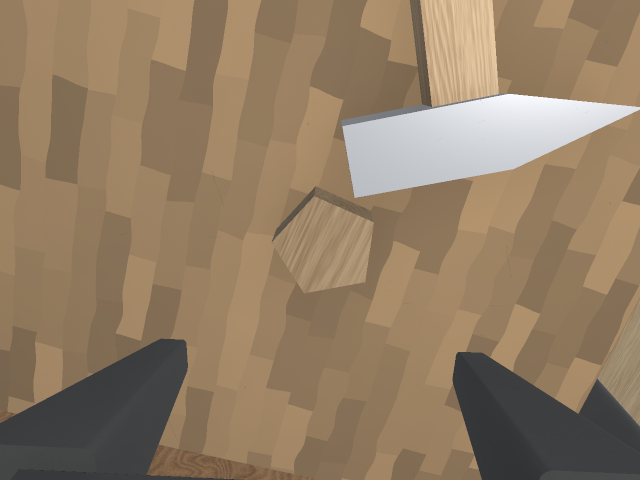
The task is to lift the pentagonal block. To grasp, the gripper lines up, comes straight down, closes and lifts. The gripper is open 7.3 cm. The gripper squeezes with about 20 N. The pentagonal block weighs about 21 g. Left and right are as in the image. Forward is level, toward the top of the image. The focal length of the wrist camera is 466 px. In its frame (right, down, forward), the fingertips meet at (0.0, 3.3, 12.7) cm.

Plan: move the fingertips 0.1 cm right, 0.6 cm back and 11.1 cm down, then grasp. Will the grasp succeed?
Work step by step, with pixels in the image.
Open fingertips: (254, 242) and (399, 248)
Their height above the table: 1.2 cm
Way in: clear.
The fingers overlap it by 0.9 cm from their tips.
Width at the pads: 4.7 cm
Once gripped, the pads press on it head-on.
Weight: about 21 g
Center of mass: (325, 241), 0.2 cm horizontally from the middle of where it's gripped
The pads can hold that.
Answer: Yes

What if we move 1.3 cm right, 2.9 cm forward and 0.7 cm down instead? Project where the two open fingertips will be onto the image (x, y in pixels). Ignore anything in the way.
(234, 246) and (507, 257)

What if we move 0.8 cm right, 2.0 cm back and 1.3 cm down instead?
(231, 389) and (465, 399)
